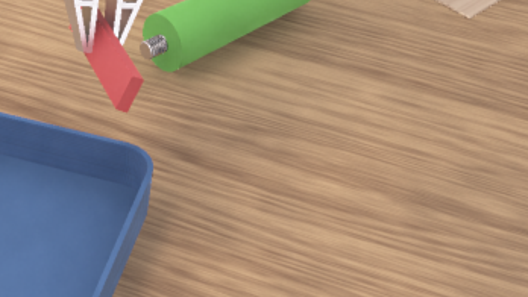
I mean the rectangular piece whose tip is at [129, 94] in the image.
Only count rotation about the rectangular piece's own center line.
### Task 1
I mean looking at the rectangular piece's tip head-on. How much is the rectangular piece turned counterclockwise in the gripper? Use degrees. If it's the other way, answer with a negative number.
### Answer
-15.6
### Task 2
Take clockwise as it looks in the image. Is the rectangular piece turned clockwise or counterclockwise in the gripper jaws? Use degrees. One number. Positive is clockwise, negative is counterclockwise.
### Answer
15.6
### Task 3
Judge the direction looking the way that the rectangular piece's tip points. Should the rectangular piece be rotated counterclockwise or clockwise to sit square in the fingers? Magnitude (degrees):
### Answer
15.6° clockwise
